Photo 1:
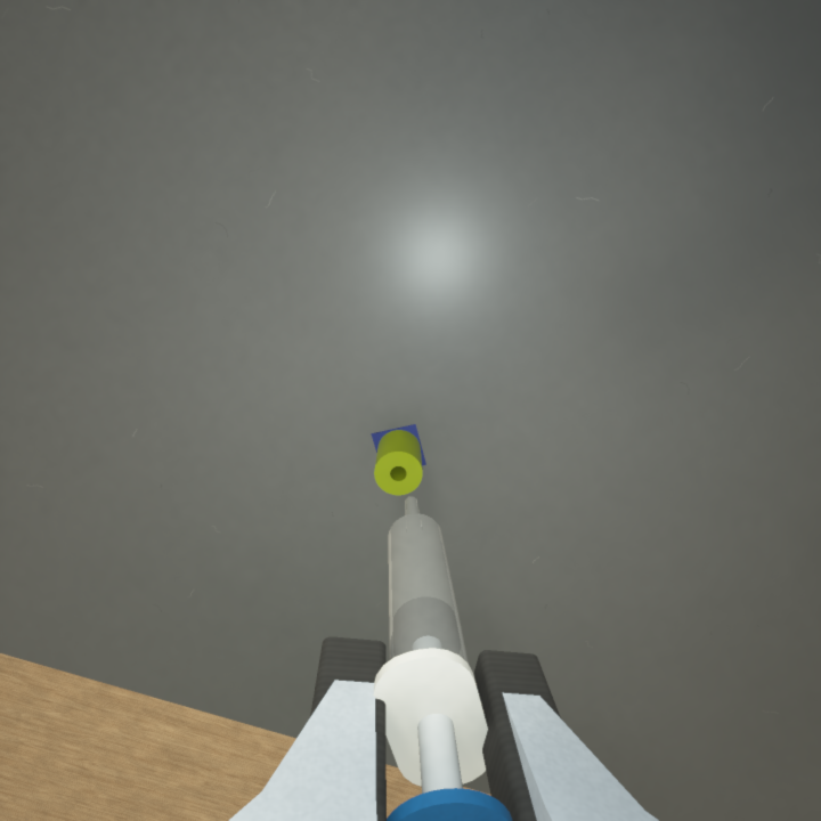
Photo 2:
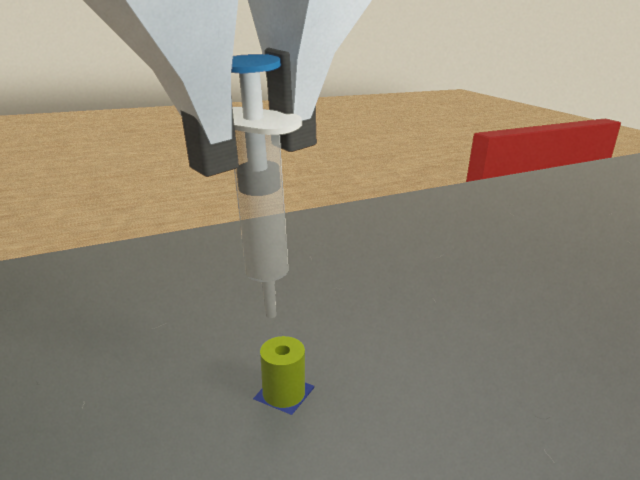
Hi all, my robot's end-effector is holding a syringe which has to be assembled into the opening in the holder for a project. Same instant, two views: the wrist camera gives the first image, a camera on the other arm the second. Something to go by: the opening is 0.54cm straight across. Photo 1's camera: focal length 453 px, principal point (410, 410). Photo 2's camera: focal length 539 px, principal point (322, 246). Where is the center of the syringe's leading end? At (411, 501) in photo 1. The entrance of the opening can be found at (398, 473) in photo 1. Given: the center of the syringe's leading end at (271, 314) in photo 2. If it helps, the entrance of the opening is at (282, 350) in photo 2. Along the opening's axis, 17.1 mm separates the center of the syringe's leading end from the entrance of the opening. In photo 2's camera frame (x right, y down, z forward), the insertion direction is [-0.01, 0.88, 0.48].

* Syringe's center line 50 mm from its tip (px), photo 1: (425, 636)
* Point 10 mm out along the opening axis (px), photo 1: (397, 488)
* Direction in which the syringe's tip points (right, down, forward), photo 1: [-0.05, -0.31, 0.95]
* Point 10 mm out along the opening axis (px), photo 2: (281, 327)
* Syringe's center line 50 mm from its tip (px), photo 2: (258, 176)
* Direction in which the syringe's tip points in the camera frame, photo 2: [0.02, 0.86, 0.50]
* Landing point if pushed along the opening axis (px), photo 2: (272, 354)
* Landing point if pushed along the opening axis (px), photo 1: (410, 475)

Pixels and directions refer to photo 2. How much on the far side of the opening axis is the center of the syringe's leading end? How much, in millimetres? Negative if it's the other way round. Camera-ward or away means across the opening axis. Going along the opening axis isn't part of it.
-2.2

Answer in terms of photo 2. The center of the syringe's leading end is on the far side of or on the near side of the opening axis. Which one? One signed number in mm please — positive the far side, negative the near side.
-2.2

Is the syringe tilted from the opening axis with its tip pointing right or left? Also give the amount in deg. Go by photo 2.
Right, 2°

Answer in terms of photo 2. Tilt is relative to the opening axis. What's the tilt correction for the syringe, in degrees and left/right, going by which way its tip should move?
2° left

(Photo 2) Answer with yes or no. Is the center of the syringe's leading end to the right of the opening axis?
No

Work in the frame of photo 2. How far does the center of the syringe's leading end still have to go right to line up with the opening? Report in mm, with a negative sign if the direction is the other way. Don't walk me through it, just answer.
3.4

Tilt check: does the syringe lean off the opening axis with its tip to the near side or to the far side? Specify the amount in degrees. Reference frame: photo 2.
Far side, 1°

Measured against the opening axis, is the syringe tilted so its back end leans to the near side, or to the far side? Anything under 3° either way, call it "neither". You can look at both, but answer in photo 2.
neither

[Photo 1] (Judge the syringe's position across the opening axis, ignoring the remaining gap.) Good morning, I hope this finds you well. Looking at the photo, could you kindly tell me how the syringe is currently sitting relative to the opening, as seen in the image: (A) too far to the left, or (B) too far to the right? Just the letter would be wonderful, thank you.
B

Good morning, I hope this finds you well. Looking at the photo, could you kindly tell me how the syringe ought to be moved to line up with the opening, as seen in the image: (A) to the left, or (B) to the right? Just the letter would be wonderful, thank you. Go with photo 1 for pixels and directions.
A

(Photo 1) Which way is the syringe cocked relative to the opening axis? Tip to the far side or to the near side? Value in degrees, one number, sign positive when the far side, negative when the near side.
0

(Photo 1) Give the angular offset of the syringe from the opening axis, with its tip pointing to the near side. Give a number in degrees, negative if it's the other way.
0
